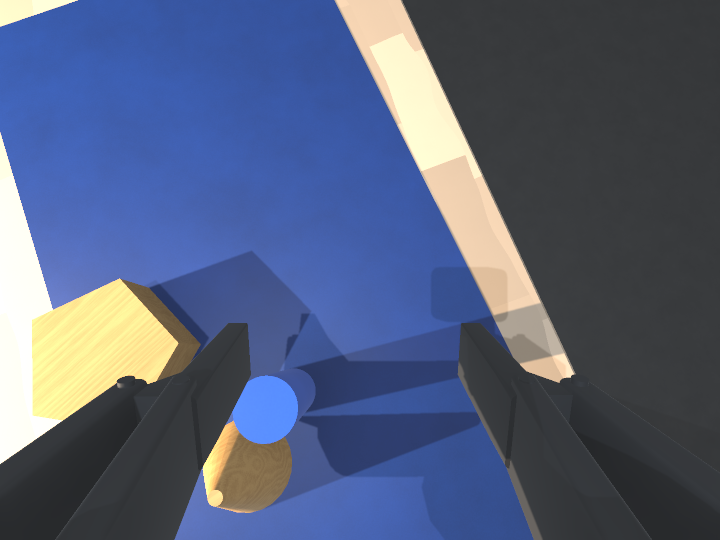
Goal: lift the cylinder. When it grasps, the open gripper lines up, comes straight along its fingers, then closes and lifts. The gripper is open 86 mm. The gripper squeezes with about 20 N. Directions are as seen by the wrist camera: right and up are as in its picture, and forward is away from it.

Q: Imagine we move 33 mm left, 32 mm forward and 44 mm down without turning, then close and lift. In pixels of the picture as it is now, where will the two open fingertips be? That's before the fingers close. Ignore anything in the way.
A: [199, 427] and [375, 426]

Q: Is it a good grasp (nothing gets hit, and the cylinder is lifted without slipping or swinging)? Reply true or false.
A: true

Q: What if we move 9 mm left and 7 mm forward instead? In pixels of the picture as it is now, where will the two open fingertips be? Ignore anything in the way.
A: [232, 346] and [433, 346]

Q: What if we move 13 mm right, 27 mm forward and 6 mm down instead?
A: [292, 350] and [473, 350]

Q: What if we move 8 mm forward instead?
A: [254, 346] and [455, 346]

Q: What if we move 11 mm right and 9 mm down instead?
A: [275, 371] and [485, 371]

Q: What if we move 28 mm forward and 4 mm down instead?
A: [265, 346] and [445, 346]

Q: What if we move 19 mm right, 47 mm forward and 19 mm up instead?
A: [309, 296] and [473, 296]

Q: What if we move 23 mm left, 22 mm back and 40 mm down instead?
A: [167, 475] and [409, 474]

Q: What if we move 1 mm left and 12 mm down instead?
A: [245, 380] and [455, 379]
